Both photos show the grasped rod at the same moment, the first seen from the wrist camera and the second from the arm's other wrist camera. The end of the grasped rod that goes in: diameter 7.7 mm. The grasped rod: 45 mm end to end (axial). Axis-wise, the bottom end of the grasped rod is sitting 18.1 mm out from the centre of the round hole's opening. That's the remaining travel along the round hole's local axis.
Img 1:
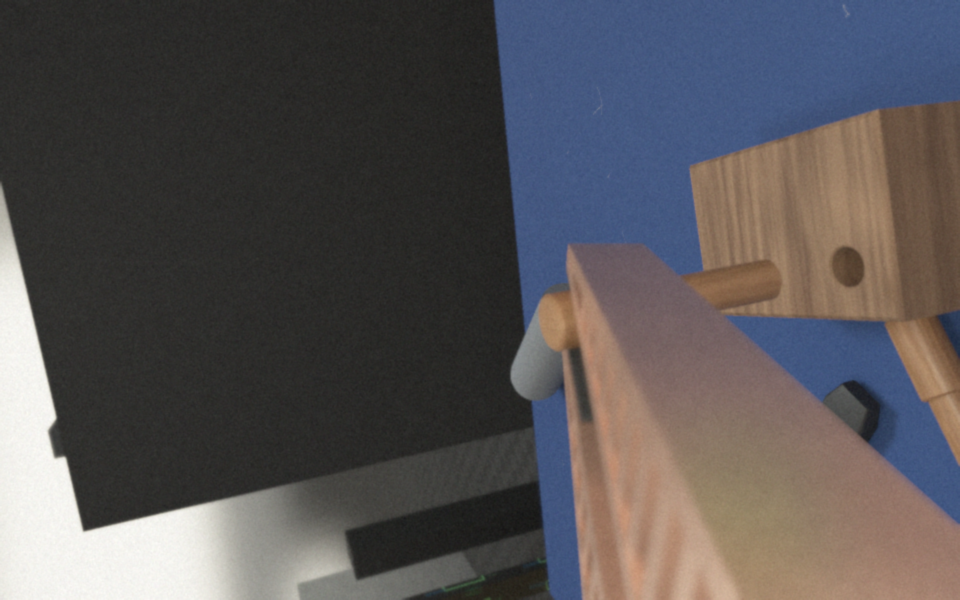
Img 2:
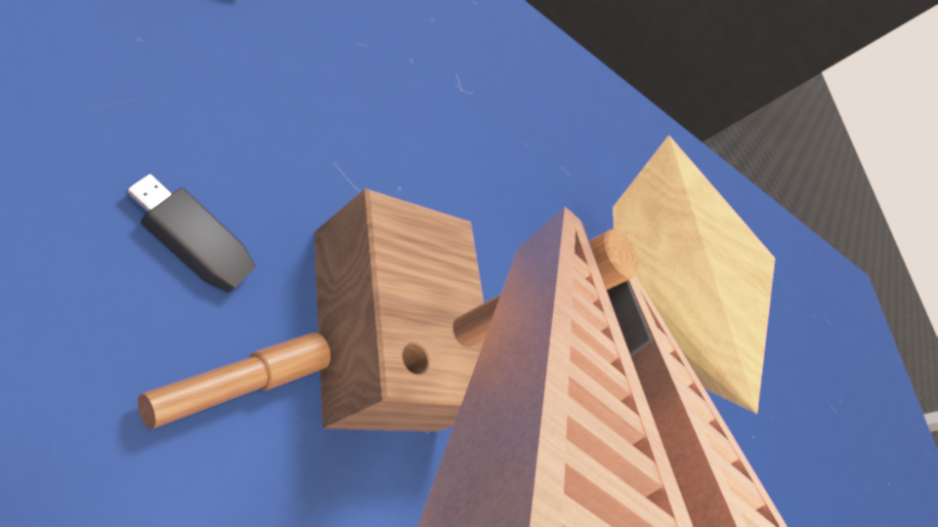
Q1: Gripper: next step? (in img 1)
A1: Shift the grasped rod 0.5 mm down in the image and 0.6 mm towards the camera. Then guide it straight in.
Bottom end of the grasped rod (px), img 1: (766, 279)
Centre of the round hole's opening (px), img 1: (846, 267)
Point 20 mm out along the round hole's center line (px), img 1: (761, 283)
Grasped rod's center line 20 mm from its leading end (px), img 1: (675, 298)
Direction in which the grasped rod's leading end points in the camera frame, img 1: [0.94, -0.17, 0.31]
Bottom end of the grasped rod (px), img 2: (465, 331)
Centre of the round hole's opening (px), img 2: (416, 358)
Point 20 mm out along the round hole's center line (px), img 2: (469, 331)
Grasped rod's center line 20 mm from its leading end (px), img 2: (527, 300)
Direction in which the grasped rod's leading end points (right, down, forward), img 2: [-0.65, 0.40, 0.65]
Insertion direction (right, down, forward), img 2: [-0.66, 0.40, 0.64]
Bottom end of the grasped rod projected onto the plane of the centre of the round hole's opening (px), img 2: (417, 356)
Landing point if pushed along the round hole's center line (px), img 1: (843, 265)

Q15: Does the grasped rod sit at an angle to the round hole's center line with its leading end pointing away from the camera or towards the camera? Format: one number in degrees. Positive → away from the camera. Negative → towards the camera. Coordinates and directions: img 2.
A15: 0.8
